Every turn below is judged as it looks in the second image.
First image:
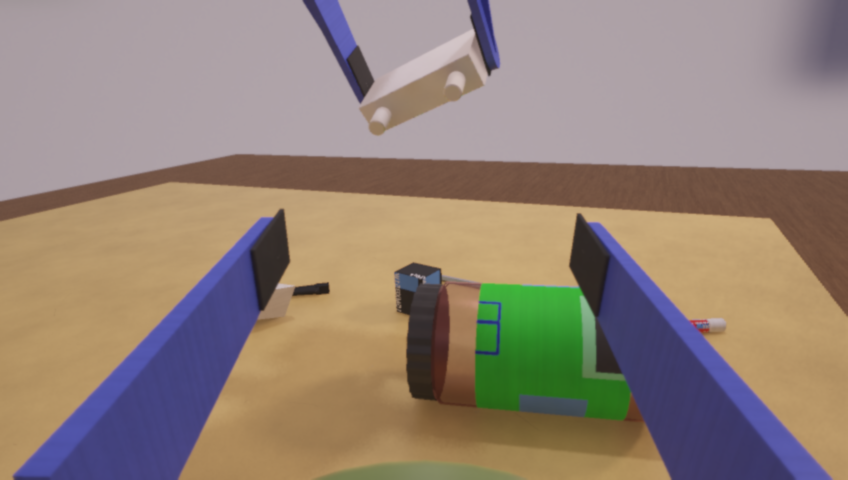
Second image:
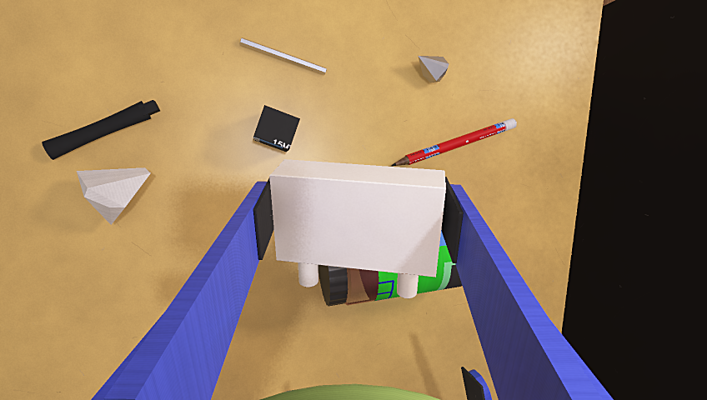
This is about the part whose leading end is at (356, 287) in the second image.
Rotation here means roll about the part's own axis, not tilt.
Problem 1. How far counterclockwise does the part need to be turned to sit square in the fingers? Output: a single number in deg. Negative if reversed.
9
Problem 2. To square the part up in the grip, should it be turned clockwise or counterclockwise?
counterclockwise
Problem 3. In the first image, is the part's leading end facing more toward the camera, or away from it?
toward
